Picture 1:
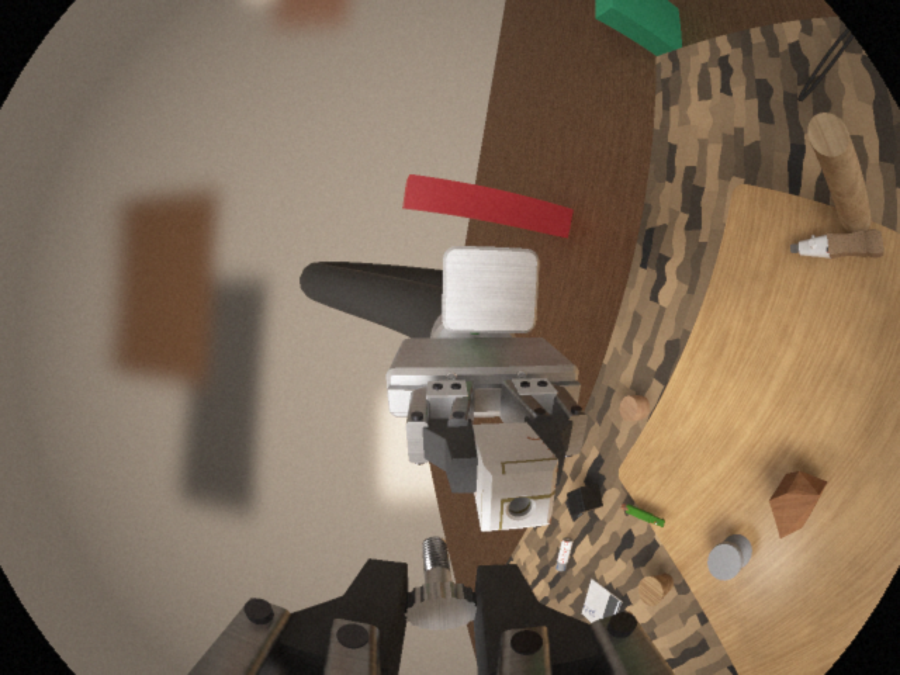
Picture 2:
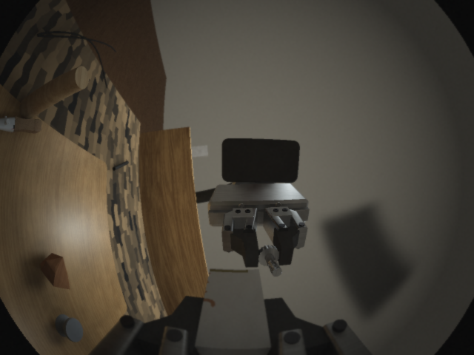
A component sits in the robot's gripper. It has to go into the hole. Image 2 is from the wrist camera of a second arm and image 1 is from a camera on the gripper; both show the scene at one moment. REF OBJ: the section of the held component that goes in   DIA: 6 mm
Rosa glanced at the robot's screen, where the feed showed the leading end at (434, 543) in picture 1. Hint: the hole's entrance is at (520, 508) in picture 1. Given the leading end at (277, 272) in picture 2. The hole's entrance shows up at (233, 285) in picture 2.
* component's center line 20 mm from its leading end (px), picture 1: (441, 610)
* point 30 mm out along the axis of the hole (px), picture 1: (552, 584)
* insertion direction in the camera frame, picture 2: [0.00, 0.21, -0.98]
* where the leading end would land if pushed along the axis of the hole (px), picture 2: (281, 286)
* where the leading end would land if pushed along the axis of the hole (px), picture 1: (435, 519)
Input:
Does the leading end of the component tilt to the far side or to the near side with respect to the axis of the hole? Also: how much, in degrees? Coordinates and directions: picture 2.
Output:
near side, 7°
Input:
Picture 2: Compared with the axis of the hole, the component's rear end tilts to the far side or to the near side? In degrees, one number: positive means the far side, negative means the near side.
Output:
7
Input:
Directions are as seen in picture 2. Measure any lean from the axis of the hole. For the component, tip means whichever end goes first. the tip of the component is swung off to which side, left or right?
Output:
right
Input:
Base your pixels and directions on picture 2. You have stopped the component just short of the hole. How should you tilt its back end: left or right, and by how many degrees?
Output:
Right, 6°
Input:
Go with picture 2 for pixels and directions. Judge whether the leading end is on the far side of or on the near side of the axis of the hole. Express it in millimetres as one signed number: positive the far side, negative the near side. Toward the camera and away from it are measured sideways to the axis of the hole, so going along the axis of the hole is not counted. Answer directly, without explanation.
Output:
6.5
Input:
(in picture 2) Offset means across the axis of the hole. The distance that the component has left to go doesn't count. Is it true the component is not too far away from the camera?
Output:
No
